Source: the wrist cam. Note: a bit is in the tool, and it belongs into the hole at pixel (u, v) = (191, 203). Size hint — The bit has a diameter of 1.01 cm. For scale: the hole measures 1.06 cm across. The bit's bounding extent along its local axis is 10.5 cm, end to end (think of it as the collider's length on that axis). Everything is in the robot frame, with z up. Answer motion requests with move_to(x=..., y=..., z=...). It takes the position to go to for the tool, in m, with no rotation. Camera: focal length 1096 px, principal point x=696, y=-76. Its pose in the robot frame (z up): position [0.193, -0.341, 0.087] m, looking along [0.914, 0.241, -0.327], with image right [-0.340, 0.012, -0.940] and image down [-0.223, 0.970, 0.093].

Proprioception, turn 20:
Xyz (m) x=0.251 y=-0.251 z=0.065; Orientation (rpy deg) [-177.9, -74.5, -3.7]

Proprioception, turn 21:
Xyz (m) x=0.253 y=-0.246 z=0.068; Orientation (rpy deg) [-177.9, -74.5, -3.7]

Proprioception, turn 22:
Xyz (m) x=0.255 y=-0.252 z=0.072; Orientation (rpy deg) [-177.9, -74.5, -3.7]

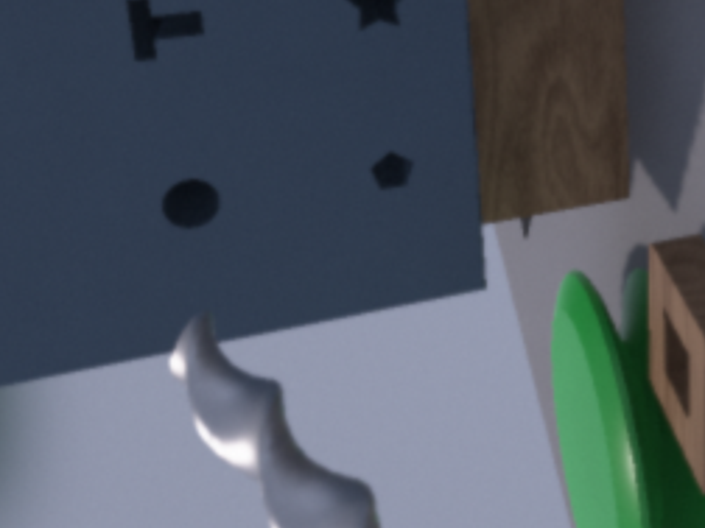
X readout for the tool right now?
0.255 m

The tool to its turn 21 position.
move_to(x=0.253, y=-0.246, z=0.068)
